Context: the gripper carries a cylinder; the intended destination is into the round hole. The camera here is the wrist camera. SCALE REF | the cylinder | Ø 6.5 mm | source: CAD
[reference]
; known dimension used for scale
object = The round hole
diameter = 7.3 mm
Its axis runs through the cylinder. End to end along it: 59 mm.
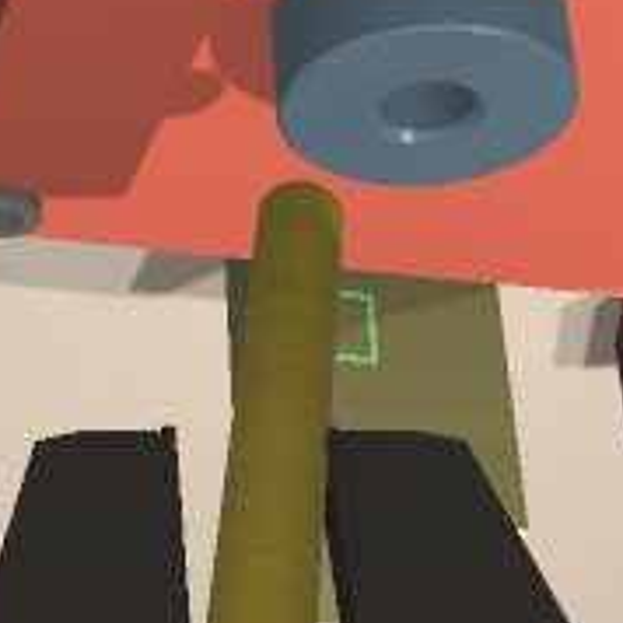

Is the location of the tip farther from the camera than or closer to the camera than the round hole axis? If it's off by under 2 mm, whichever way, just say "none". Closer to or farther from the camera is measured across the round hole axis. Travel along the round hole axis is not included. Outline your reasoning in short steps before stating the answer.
Tip at (301, 216), round hole at (427, 113)
Gap along the axis ≈ 5.6 mm
Pushed straight in, it lands at (296, 153)
Its miss has a component of 29.4 px farther from the camera
Scale that way ≈ 6.91 px/mm
Offset = 29.4 / 6.91 = 4.3 mm
Final answer: Farther
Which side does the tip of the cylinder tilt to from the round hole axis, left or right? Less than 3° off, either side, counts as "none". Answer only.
Right
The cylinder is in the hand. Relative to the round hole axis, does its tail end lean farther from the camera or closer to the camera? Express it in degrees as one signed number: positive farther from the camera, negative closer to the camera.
-27
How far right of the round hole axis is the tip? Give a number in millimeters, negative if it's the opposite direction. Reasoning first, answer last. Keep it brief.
Tip at (301, 216), round hole at (427, 113)
Gap along the axis ≈ 5.6 mm
Pushed straight in, it lands at (296, 153)
Its miss has a component of 134.1 px left
Scale that way ≈ 13.31 px/mm
Offset = 134.1 / 13.31 = 10.1 mm
Final answer: -10.1
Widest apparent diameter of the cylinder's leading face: 86 px
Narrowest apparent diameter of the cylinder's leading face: 71 px
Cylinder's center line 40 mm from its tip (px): (265, 585)
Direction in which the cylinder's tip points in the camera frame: [0.15, -0.46, 0.87]
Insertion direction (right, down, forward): [0.00, -0.81, 0.58]
